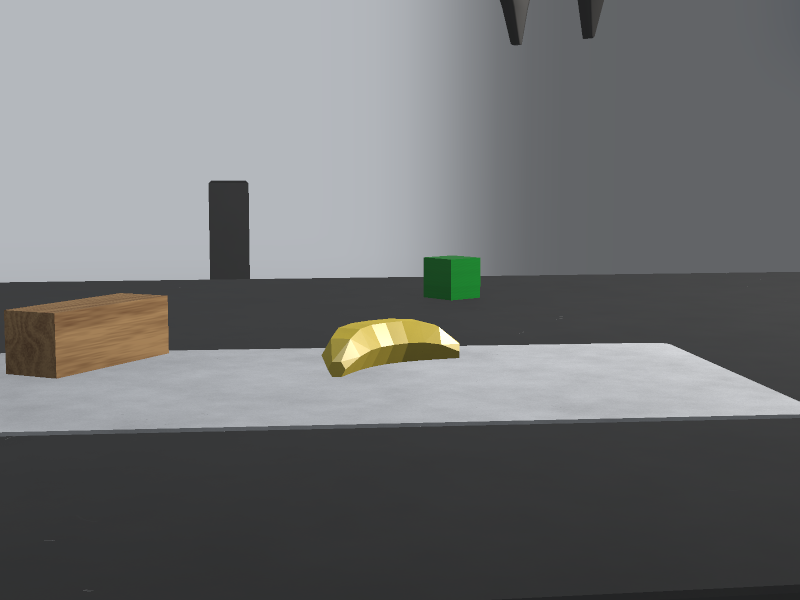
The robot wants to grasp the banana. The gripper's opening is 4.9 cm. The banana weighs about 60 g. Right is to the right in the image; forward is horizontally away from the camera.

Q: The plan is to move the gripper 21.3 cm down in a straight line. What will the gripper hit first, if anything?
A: The table
